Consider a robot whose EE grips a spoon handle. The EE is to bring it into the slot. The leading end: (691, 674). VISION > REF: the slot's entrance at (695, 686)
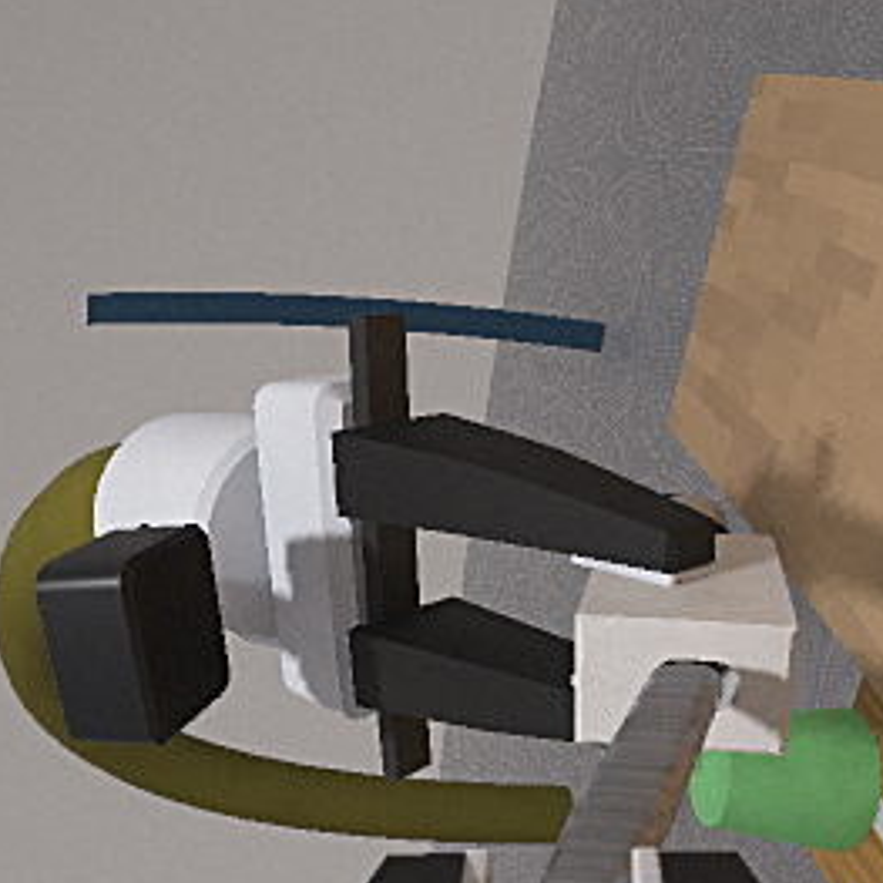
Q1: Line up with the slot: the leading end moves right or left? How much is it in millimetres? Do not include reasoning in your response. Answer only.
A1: right, 0.7 mm
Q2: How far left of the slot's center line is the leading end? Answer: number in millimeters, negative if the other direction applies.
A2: 0.7
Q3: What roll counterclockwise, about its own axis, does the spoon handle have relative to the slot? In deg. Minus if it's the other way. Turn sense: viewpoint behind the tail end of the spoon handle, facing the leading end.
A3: 4
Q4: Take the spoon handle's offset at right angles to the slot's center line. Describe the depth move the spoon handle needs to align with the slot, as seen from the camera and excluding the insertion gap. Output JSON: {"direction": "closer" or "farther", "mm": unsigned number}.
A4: {"direction": "farther", "mm": 4.9}
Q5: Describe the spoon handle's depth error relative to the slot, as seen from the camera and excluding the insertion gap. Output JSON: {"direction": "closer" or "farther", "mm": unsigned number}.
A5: {"direction": "closer", "mm": 4.9}
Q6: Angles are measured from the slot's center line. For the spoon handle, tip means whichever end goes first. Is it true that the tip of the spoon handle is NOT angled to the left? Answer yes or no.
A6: yes
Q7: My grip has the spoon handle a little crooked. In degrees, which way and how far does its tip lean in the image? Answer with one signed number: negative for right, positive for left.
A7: -9°
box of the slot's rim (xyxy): [650, 659, 740, 712]
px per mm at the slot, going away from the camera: 6.2
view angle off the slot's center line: 23°
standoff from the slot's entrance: 7.3 mm
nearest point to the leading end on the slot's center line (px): (695, 705)
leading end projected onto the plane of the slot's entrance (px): (691, 655)
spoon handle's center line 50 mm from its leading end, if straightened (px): (684, 872)
